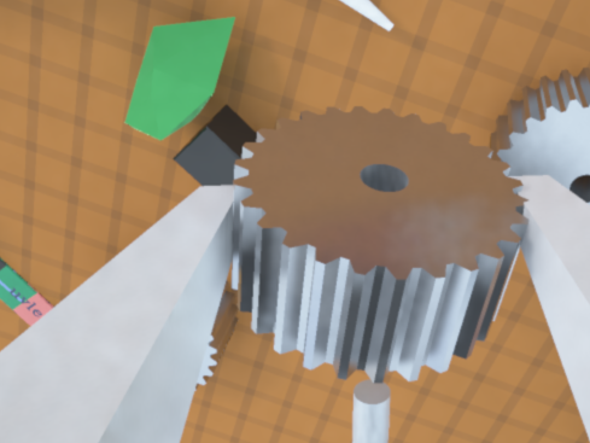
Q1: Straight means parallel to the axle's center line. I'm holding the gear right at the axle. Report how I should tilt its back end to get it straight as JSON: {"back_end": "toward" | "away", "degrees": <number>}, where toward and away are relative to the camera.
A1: {"back_end": "away", "degrees": 11}
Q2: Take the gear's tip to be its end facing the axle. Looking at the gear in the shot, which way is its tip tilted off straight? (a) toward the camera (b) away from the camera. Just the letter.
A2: b
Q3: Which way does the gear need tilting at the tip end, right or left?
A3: Right
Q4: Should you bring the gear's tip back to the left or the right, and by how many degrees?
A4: The right, 7°
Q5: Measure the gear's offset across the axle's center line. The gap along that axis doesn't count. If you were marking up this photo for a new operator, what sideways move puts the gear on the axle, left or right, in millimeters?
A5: Right, 2 mm
